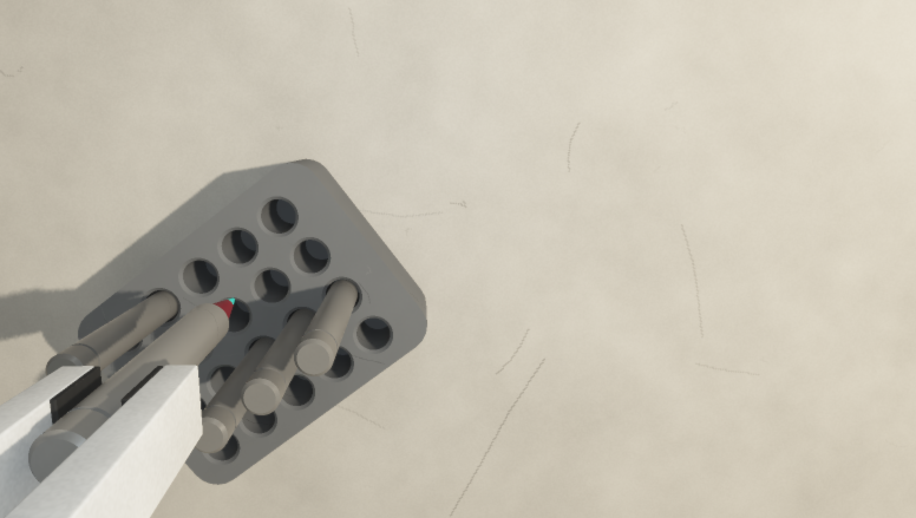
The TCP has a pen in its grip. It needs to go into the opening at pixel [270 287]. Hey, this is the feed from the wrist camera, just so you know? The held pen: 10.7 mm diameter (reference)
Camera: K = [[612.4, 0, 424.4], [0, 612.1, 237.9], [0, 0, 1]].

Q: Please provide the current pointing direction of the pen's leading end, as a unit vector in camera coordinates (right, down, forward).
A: [-0.01, -0.19, 0.98]

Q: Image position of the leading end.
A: (232, 299)

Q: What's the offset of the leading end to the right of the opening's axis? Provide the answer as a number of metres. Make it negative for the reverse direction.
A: 0.000

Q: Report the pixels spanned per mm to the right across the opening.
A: 2.7

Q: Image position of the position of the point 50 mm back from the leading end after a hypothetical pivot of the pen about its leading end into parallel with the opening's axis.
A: (162, 363)

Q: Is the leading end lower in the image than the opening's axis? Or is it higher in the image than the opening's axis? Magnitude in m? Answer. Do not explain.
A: Higher, 0.008 m

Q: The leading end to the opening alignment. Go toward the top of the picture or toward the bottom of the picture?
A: Down

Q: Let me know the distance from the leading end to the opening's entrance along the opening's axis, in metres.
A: 0.044 m

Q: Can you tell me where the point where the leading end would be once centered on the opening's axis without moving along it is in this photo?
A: (235, 324)

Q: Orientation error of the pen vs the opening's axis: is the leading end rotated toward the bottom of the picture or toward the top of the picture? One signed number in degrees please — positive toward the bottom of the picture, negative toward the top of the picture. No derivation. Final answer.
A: -1
